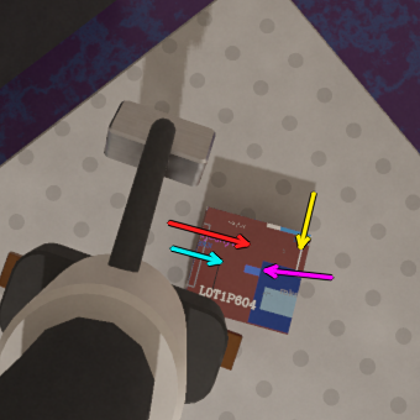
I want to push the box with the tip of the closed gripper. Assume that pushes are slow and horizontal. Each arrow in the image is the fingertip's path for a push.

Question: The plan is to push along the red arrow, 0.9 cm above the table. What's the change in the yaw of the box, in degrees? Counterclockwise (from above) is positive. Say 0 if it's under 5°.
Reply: -24
